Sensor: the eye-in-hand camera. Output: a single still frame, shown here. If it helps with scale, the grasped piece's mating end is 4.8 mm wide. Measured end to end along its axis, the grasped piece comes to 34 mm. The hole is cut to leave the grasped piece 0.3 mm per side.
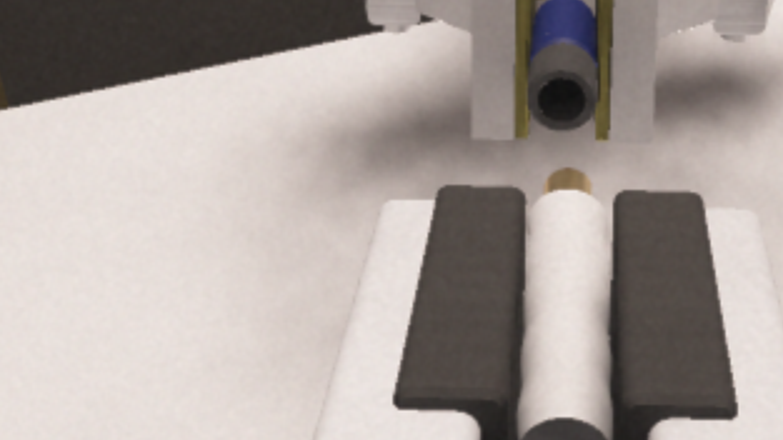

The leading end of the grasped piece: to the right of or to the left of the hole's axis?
right
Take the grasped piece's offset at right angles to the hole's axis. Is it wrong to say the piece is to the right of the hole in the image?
No
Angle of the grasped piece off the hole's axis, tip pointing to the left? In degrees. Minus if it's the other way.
0
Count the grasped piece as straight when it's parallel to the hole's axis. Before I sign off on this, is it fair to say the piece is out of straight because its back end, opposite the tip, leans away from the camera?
Yes
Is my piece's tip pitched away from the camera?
No.
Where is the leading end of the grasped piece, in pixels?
(568, 187)
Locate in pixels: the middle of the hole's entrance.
(561, 100)
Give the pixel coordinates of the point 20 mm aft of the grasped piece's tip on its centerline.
(566, 324)
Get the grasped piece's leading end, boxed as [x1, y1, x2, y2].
[544, 166, 591, 207]
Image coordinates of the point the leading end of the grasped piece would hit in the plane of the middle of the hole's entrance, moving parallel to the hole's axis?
(570, 109)
